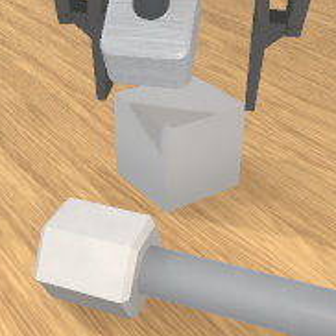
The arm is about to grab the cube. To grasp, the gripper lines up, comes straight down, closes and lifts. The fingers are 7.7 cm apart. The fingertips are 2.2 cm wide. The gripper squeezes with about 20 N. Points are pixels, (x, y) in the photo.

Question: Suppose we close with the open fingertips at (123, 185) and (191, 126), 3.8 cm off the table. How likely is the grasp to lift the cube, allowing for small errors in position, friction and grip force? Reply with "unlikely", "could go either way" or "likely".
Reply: unlikely
